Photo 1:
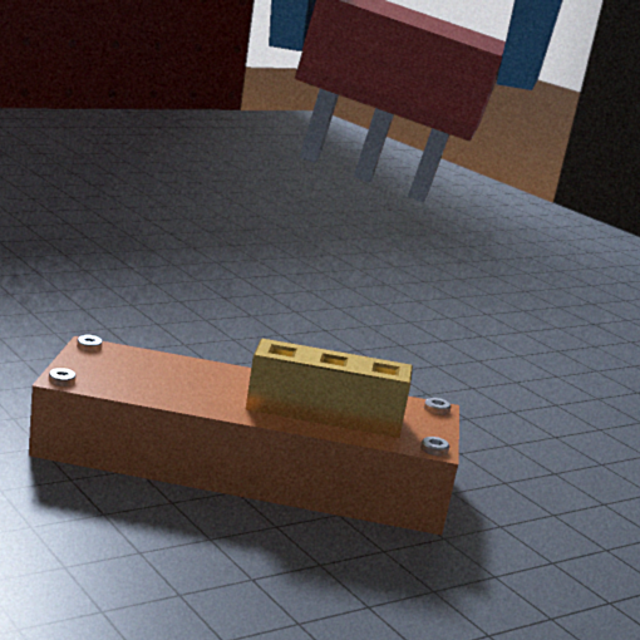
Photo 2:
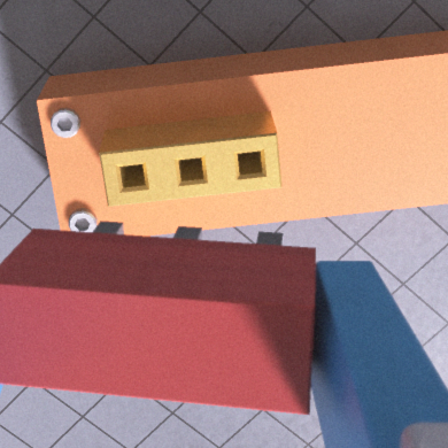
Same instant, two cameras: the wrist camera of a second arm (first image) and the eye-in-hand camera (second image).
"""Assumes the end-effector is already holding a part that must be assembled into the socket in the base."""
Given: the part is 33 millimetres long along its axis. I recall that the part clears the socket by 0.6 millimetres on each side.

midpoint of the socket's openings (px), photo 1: [334, 359]
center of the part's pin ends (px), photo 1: [362, 177]
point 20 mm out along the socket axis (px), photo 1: [348, 276]
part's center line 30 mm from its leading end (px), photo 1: [410, 34]
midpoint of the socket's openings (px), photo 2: [191, 170]
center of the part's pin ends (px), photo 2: [190, 238]
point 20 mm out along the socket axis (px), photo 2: [192, 214]
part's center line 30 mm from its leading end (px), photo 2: [149, 334]
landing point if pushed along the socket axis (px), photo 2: [188, 136]
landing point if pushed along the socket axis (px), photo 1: [329, 371]
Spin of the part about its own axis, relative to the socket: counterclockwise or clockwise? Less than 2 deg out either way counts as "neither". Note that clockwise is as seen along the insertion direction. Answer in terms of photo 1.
clockwise
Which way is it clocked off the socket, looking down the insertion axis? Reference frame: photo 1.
Clockwise
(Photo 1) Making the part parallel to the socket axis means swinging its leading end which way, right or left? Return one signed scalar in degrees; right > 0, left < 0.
8
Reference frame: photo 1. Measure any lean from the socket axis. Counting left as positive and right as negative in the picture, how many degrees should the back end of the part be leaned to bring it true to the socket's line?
8°
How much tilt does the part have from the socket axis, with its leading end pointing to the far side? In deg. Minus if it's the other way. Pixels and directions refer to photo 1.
7
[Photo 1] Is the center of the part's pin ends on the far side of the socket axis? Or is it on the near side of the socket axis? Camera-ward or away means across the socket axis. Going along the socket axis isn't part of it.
near side
